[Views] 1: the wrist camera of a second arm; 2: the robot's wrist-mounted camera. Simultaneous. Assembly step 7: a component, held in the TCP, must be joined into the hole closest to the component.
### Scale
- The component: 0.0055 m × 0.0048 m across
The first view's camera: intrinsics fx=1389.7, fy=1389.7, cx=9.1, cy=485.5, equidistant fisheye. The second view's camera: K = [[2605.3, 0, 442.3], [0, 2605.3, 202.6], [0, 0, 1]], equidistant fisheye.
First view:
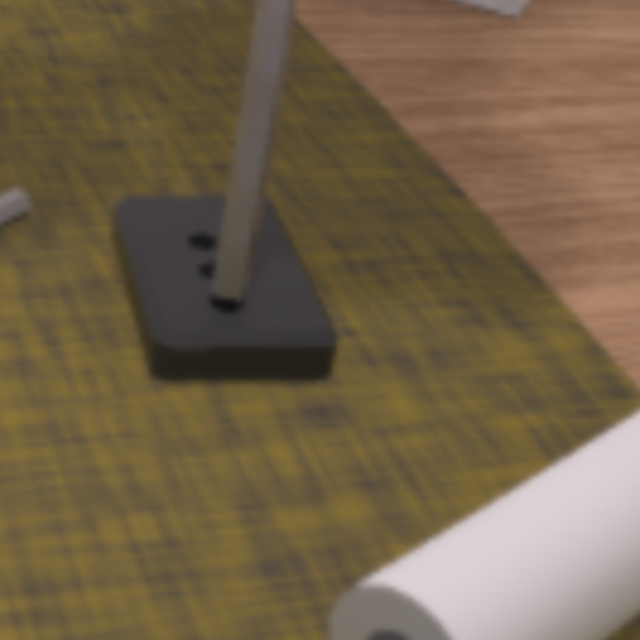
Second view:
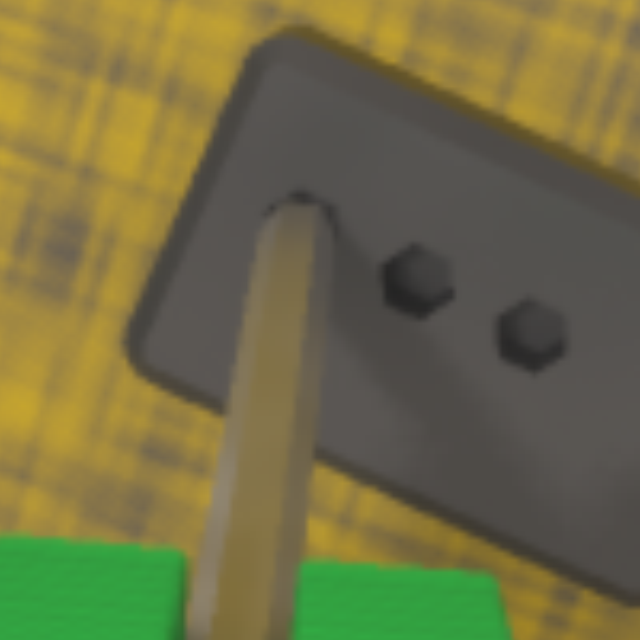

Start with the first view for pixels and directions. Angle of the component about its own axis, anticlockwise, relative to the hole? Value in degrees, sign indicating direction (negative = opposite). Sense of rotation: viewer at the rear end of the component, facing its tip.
19
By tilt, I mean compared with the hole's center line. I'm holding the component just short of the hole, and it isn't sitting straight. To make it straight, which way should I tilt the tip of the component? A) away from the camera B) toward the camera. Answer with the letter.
A
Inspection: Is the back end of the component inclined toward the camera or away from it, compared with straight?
The back end is inclined 9° away from the camera.
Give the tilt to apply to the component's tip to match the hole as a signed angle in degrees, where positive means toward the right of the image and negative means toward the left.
+2°
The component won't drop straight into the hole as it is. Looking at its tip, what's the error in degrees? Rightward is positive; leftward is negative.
-2°
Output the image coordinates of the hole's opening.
(227,302)
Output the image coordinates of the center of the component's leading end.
(229,294)
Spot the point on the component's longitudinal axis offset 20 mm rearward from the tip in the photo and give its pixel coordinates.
(250,169)
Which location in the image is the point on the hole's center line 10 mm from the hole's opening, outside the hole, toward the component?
(234,246)
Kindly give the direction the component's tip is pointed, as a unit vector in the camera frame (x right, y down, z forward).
[-0.09, 0.85, 0.52]
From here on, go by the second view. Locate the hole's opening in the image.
(302,228)
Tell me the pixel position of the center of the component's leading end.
(298,232)
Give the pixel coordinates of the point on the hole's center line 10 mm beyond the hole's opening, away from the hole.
(281,256)
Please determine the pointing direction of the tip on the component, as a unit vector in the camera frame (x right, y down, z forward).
[-0.01, -0.31, 0.95]
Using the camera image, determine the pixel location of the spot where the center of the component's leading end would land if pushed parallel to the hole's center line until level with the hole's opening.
(301,228)
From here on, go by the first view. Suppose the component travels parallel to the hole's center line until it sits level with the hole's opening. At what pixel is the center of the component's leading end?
(227,303)
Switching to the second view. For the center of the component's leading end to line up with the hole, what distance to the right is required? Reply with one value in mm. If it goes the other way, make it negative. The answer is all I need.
0.1
